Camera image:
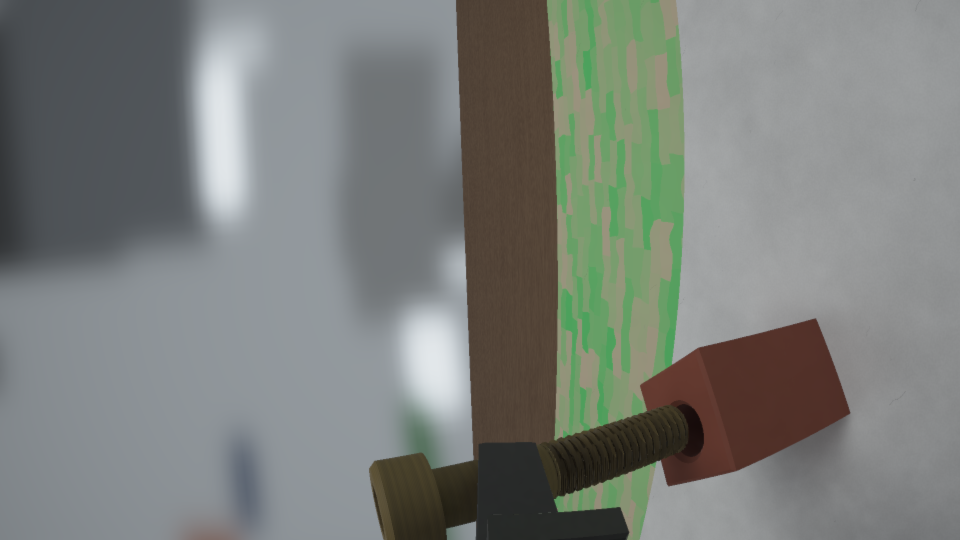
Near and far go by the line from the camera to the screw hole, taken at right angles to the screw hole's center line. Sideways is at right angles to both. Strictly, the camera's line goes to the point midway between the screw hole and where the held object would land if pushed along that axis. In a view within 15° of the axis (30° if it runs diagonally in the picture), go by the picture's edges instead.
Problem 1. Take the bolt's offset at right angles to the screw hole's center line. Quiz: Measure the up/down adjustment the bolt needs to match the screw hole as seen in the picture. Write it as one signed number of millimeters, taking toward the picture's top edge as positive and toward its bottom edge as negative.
-3 mm
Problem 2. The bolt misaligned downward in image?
No
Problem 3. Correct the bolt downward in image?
Yes
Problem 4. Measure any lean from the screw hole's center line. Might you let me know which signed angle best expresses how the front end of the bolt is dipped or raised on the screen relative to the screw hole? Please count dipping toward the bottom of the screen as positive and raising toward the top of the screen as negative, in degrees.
-3.5°
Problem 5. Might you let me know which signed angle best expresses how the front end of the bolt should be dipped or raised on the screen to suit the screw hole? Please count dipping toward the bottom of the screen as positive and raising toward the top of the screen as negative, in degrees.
+3.5°
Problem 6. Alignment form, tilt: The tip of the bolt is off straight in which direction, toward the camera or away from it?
The tip is off straight by 4.0° away from the camera.
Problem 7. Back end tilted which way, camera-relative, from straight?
Toward the camera.
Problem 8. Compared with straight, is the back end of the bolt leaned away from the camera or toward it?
Toward the camera
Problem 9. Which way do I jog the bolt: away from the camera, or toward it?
toward
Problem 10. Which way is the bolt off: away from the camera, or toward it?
away
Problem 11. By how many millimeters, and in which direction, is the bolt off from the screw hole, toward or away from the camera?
3 mm away from the camera
